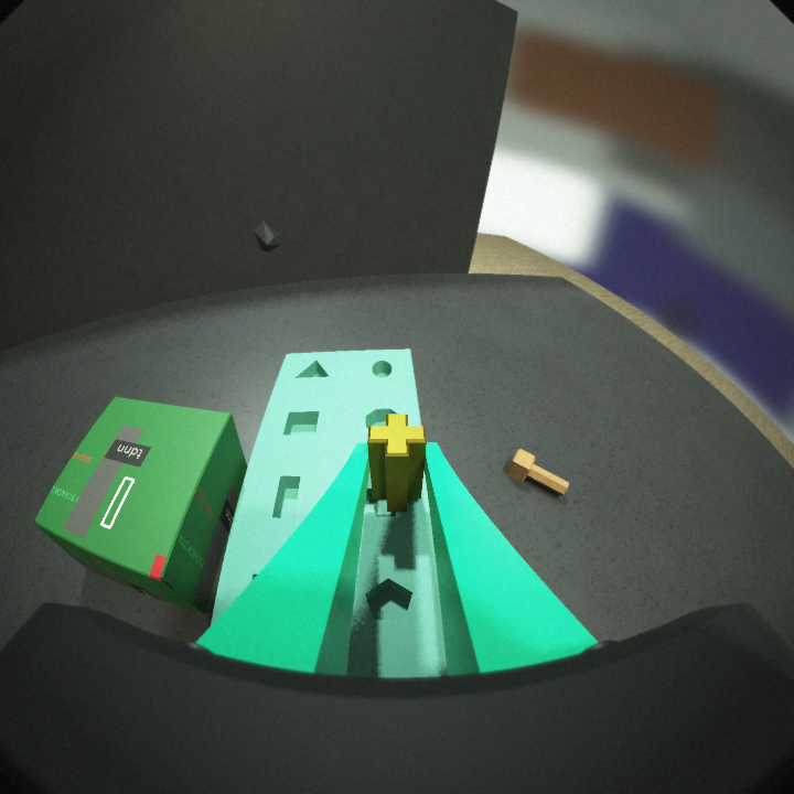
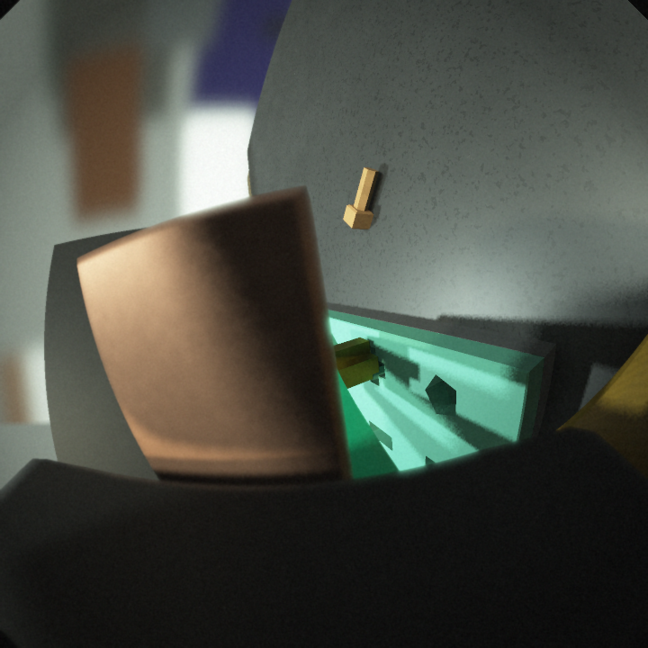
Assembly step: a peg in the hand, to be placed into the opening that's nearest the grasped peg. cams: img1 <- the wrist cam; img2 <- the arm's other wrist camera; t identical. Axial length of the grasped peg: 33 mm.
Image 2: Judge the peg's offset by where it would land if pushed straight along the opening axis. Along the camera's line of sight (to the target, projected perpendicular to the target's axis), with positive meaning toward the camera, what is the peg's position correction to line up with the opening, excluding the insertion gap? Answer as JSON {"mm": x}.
{"mm": -1.8}
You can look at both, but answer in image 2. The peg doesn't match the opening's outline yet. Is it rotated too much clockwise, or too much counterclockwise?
It's rotated too much clockwise.
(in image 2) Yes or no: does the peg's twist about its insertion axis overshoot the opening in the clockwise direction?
Yes
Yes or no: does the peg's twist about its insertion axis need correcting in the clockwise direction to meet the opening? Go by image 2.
No
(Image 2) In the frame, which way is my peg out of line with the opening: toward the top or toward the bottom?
top
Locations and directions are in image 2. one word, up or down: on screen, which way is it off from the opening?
up
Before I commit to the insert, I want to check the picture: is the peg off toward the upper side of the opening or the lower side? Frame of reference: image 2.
It's off toward the upper side in the picture.
